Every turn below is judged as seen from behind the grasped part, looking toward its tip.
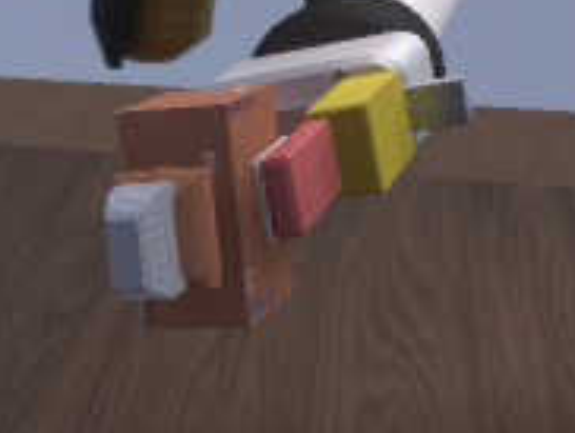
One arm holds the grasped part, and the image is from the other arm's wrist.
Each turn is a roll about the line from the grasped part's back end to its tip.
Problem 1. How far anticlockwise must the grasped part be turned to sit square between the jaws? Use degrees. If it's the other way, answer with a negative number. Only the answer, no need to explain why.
-5
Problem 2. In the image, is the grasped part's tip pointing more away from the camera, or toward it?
Toward
